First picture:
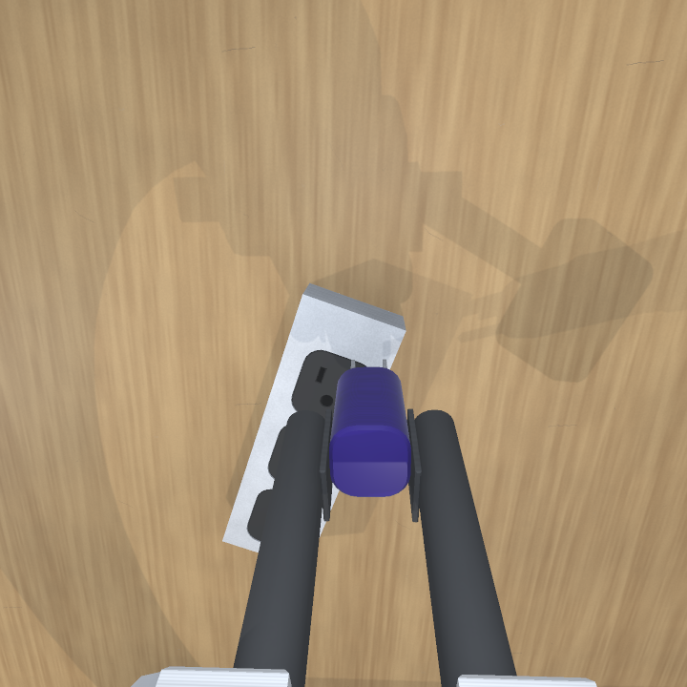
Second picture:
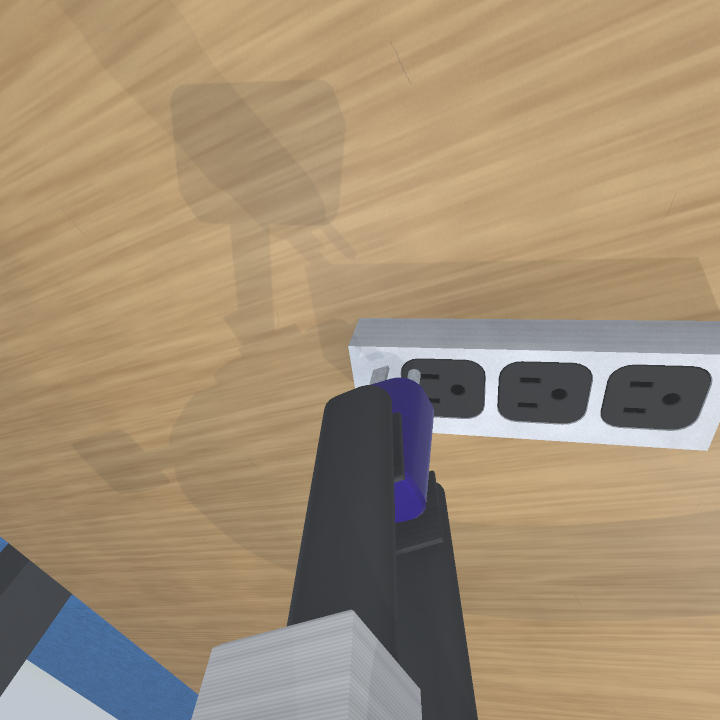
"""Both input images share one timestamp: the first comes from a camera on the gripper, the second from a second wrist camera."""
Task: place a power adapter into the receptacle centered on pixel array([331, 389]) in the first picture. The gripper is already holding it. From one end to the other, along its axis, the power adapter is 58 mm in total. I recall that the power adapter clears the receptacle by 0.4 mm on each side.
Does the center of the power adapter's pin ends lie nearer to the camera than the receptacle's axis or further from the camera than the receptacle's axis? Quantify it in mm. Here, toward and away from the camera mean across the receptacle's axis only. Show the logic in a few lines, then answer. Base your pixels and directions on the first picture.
The first picture: leading end at (369, 377), receptacle at (331, 389)
The second picture: leading end at (400, 377), receptacle at (442, 389)
Let g be the gap along the axis, d the offset away from the first picture's camera, and s the offset to the right in the first picture
s ≈ 15.4 mm
In the first picture it looks -8.2 mm out along the axis: 0.44 g + 0.9 d - 0.08 s = -8.2
In the second picture it looks -2.6 mm out along the axis: 0.65 g - 0.25 d - 0.72 s = -2.6
Solving: g = 8.5 mm, d = -11.9 mm
So: 11.9 mm nearer
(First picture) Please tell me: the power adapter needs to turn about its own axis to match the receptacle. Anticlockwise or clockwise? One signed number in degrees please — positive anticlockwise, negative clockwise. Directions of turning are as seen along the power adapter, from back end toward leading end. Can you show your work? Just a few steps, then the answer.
Across its leading end, its midline runs from (351, 377) to (386, 377)
Matched to the receptacle, that would run from (352, 371) to (385, 382)
So it's rolled about 21° anticlockwise
So: -21
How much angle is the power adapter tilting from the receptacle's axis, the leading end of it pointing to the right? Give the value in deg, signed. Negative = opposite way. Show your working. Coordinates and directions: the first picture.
Leading end at (369, 377)
50 mm back along its center line: (369, 448)
If it were straight, that would be at (367, 442)
The difference has a component of 3.4 px to the right
At about 3.22 px/mm, that's 3.4 / 3.22 = 1.1 mm
Its back end leans asin(1.1 / 50) = 1° that way, so its leading end points to the left
So: -1
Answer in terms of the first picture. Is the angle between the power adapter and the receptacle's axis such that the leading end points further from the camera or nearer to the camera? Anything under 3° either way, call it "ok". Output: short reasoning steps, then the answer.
If it were straight, the power adapter would be seen about 24° from end-on
It's seen about 26° from end-on
Its back end leans 26 - 24 = 2° further from the camera, so its leading end points nearer to the camera
So: ok
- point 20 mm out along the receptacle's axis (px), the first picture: (326, 411)
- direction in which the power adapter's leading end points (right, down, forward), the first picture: [0.05, -0.37, 0.93]
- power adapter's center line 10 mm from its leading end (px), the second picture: (397, 393)
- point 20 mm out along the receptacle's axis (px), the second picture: (438, 424)
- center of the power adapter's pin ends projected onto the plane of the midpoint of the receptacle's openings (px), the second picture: (403, 364)
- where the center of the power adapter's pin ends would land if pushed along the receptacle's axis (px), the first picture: (369, 369)
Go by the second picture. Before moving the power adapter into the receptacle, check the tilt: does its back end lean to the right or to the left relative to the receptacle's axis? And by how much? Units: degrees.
2° right
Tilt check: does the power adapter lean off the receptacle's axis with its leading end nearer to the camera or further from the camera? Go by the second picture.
further
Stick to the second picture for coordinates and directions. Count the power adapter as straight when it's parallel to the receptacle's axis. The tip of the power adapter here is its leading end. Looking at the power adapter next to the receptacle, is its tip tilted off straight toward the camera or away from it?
Its tip is tilted off away from the camera.
